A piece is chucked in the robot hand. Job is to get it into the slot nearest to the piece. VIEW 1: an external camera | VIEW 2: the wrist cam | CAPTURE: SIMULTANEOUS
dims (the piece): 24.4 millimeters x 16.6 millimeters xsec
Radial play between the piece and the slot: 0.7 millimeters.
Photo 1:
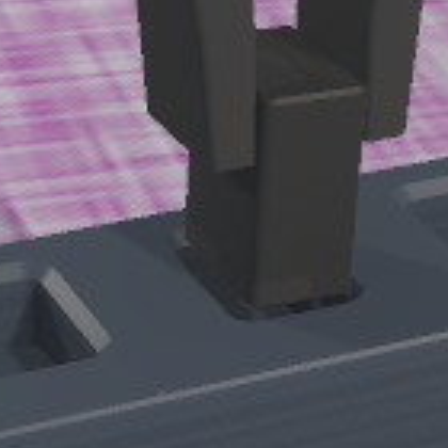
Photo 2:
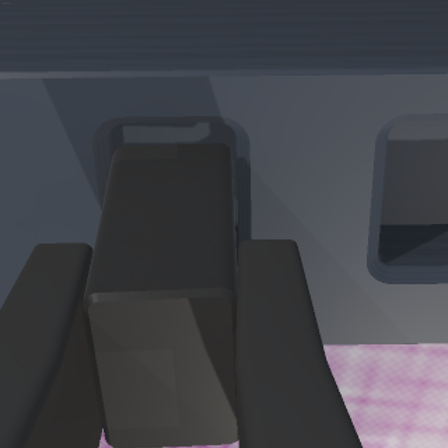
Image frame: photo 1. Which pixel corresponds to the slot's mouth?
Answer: (260, 265)
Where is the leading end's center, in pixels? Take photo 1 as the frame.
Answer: (265, 265)
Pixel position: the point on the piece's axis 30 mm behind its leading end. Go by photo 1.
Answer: (278, 78)
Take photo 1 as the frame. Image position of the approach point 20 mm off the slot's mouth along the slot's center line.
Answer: (264, 143)
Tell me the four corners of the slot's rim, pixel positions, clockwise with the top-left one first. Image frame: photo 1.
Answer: (169, 238), (276, 216), (355, 293), (243, 317)
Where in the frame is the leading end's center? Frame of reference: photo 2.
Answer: (178, 215)
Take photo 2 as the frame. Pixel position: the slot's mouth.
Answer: (176, 207)
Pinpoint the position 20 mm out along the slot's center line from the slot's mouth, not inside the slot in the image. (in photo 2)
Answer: (163, 295)
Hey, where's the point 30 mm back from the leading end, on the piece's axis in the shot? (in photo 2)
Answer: (168, 360)
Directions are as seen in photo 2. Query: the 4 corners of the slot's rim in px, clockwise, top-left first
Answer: (105, 130), (235, 128), (239, 276), (123, 277)
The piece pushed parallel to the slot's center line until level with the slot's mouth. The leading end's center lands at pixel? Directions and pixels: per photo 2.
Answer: (178, 213)
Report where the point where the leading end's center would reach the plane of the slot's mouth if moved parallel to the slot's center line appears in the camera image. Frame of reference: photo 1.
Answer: (265, 268)
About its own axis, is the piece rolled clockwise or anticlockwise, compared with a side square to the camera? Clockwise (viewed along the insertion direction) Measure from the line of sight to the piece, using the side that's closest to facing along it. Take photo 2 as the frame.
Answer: anticlockwise
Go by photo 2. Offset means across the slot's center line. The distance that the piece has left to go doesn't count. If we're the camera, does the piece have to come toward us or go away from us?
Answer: toward us
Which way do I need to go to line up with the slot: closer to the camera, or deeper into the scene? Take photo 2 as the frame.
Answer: Closer to the camera.
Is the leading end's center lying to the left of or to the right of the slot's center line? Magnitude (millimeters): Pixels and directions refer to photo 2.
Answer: right, 0.5 mm
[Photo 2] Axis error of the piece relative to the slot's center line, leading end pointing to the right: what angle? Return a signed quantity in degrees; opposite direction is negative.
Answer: -2.2
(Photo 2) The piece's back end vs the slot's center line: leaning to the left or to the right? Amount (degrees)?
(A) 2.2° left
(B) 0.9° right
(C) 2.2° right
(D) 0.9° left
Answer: C
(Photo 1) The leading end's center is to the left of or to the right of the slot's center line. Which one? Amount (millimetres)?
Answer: right, 0.7 mm
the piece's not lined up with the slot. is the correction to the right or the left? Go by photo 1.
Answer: to the left
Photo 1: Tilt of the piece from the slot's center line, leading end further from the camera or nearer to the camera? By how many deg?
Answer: nearer, 1.0°
